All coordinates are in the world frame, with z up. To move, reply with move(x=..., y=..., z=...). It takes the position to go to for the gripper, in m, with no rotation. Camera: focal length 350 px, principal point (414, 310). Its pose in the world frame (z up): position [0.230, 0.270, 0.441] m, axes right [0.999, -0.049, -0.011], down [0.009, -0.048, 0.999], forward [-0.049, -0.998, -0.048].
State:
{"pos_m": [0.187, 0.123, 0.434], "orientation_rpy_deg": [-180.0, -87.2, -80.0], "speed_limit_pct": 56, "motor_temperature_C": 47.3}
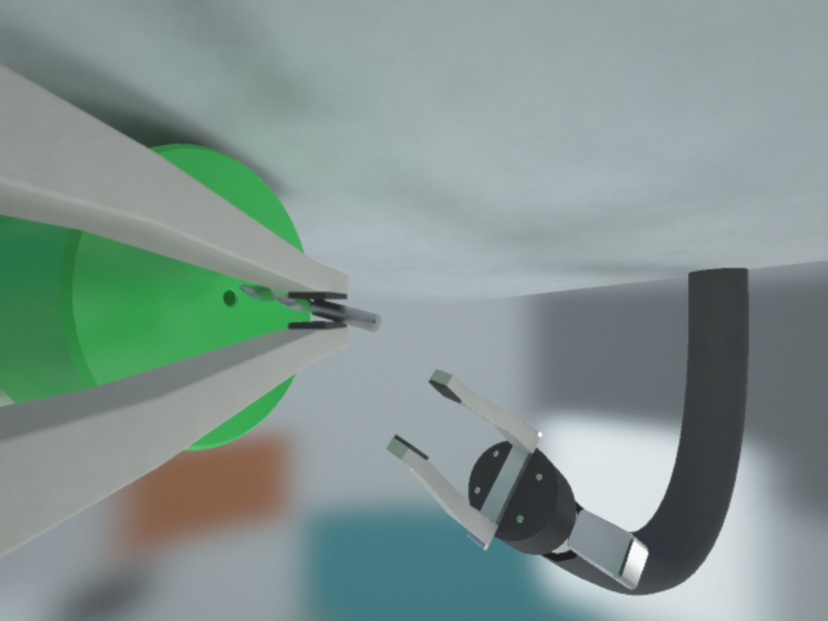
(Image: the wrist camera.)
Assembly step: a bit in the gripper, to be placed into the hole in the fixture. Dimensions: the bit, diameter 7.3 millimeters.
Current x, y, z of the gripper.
[0.187, 0.123, 0.434]
